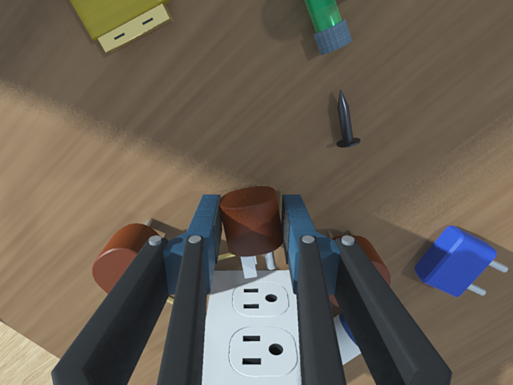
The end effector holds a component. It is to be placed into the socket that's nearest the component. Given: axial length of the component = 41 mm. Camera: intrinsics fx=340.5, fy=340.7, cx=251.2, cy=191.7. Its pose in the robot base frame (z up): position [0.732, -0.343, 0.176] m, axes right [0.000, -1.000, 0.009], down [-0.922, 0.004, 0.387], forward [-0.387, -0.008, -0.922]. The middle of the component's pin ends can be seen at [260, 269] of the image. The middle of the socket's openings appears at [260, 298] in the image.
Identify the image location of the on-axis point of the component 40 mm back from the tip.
[247, 198]

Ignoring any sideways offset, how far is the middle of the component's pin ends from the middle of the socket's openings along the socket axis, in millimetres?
18.1 mm

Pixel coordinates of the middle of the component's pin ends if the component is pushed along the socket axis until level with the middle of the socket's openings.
[260, 296]

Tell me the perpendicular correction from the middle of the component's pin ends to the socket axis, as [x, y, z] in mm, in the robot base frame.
[0.0, 0.0, 1.0]

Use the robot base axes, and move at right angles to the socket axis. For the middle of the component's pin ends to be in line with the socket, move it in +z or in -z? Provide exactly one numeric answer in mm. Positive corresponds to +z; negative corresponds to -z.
1.0

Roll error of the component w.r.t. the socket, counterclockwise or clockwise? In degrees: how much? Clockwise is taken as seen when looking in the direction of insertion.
0°

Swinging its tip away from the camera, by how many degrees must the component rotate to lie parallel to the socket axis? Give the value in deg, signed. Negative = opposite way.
5

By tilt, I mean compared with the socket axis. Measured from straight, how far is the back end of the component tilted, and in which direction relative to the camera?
5°, away from the camera

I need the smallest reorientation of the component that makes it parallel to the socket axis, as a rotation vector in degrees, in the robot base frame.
[0, -5, -10]

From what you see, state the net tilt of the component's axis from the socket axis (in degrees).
11°
